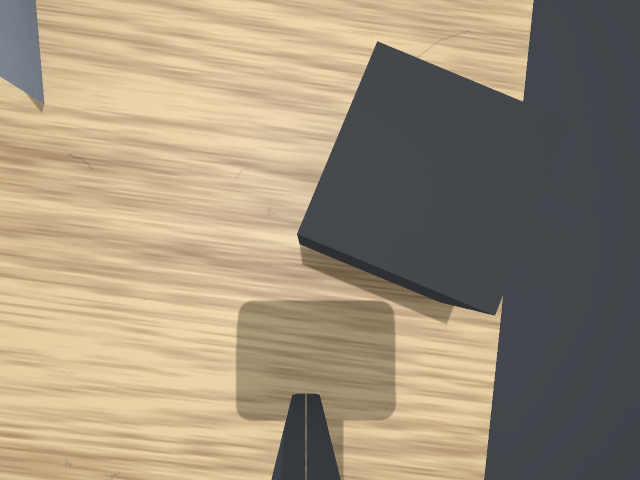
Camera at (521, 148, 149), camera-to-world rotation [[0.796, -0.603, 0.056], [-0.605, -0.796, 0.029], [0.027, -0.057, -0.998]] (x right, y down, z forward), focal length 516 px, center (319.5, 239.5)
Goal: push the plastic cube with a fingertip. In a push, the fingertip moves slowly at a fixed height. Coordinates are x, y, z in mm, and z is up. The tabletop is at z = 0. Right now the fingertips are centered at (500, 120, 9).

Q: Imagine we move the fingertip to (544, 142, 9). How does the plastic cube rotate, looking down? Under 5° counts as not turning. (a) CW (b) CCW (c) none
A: c

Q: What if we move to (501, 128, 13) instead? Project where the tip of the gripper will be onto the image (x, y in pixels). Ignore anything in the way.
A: (291, 378)

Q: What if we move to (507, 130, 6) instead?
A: (304, 353)

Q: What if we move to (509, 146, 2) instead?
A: (275, 301)
